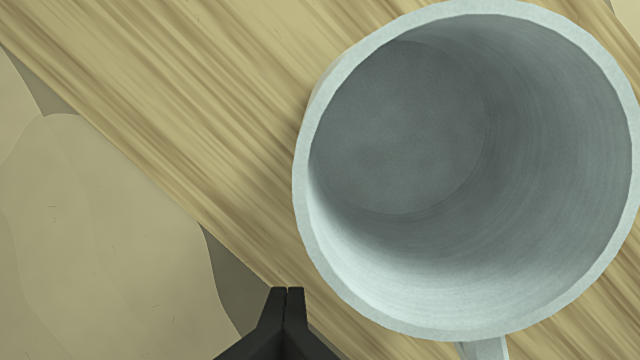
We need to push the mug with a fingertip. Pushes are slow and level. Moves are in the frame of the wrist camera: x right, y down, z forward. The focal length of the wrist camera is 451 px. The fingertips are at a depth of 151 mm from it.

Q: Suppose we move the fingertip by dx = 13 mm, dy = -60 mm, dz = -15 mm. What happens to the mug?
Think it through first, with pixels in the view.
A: The push goes from [287, 305] to [328, 122].
In the view, it goes mostly up.
The center of mass is at [420, 160]. Projected to the push's height, it's at [442, 180].
The push's line passes left of the center of mass.
Pushing up, left of the center of mass, turns it clockwise.
Answer: It slides, and turns clockwise by about 35° (seen from above).
